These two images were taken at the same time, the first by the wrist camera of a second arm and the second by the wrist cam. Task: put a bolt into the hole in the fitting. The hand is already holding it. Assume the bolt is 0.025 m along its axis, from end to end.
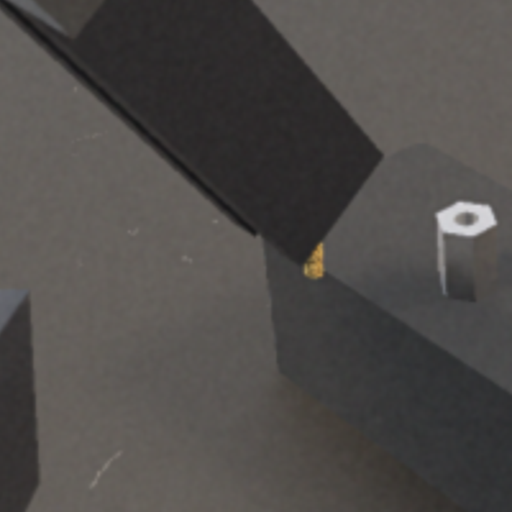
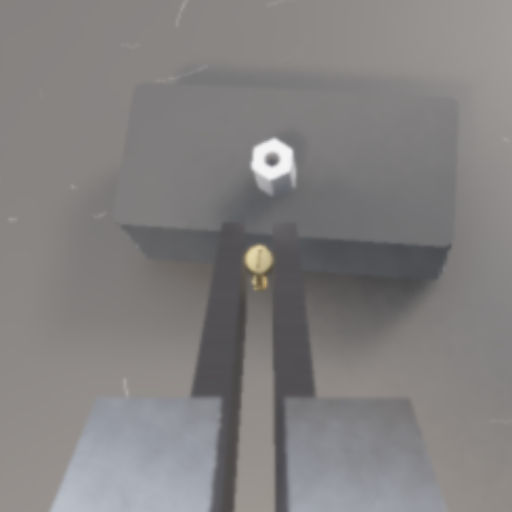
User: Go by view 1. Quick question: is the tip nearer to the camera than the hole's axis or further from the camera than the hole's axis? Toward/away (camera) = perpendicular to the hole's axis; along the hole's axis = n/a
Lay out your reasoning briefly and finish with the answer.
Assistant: View 1: tip at (313, 272), hole at (466, 218)
View 2: tip at (260, 285), hole at (272, 159)
Let g be the gap along the axis, d the offset away from view 1's camera, and s the offset to the right in view 1
s ≈ -25.4 mm
In view 1 it looks -7.5 mm out along the axis: 0.83 g + 0.56 d + 0.03 s = -7.5
In view 2 it looks -9.9 mm across the axis (right is positive): -0.54 d + 0.84 s = -9.9
Solving: g = 6.2 mm, d = -21.2 mm
Answer: Nearer
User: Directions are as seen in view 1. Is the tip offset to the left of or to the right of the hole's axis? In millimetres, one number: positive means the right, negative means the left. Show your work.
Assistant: Tip at (313, 272), hole at (466, 218)
Gap along the axis ≈ 6.4 mm
Pushed straight in, it lands at (317, 305)
Its miss has a component of 154.5 px to the left
Scale that way ≈ 6.07 px/mm
Offset = 154.5 / 6.07 = 25.5 mm
Answer: -25.5
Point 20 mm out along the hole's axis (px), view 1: (462, 117)
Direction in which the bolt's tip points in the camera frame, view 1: [0.01, 0.76, 0.66]
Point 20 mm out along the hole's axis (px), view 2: (263, 125)
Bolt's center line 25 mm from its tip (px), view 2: (259, 259)
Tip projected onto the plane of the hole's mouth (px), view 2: (263, 292)
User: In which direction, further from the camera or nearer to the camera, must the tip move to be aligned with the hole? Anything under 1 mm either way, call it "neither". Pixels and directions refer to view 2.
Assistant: Further
